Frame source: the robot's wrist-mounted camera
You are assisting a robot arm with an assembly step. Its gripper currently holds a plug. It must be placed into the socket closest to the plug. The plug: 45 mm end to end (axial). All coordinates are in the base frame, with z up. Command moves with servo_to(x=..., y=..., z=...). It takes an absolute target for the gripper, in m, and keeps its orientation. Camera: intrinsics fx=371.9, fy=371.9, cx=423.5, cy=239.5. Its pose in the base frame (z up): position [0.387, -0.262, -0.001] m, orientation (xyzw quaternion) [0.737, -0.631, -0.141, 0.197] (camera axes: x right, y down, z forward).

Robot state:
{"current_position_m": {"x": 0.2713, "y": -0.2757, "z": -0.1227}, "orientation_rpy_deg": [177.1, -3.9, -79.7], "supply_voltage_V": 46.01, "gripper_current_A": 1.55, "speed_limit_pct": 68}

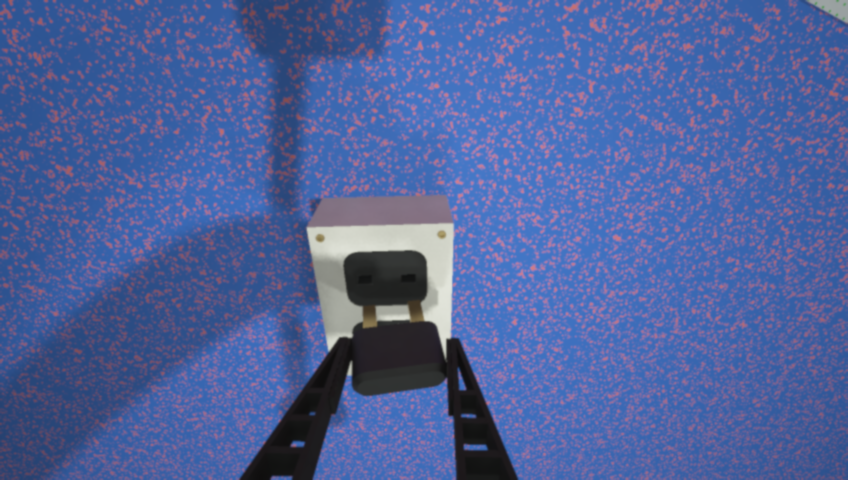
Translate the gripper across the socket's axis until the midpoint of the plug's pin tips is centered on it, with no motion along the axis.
servo_to(x=0.2806, y=-0.2716, z=-0.1227)
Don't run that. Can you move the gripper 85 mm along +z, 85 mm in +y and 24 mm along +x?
servo_to(x=0.2953, y=-0.1907, z=-0.0377)
